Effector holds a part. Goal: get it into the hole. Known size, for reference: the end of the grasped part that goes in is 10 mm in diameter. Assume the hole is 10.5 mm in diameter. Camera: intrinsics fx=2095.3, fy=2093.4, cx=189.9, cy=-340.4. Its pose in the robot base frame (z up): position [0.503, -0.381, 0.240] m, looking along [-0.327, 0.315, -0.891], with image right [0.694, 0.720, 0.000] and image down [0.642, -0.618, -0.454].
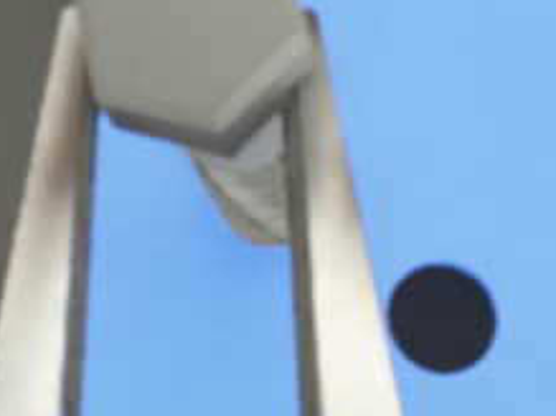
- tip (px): (269, 198)
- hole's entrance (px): (442, 316)
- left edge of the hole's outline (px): (386, 316)
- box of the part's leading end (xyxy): [220, 148, 319, 248]
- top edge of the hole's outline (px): (439, 259)
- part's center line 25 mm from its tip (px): (241, 132)
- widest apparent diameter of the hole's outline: 117 px
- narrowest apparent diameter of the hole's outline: 109 px
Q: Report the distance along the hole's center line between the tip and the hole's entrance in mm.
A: Hard to tell when looking along the axis: roughly 0 to 8 mm. A look from the side would settle it.
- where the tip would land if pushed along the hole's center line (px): (268, 202)
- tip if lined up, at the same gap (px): (444, 313)
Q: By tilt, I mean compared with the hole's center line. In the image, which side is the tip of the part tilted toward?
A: Right
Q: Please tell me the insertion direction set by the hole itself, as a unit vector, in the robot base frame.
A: [0.00, 0.00, -1.00]
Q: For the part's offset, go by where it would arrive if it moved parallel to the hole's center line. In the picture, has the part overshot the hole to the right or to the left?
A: It has overshot to the left.
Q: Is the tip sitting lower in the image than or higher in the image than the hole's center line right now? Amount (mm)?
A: 10.6 mm higher
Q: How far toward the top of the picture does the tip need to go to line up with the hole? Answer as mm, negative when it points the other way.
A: -10.6
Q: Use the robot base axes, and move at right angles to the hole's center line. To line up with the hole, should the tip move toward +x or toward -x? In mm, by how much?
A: 18.9 mm +x
